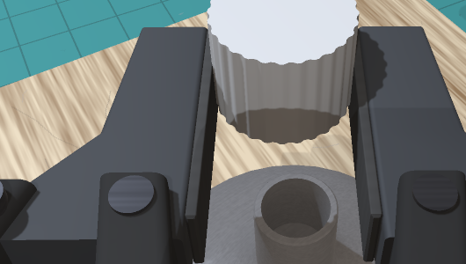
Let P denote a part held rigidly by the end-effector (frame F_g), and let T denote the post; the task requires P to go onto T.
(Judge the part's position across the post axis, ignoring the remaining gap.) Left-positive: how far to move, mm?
-2 mm
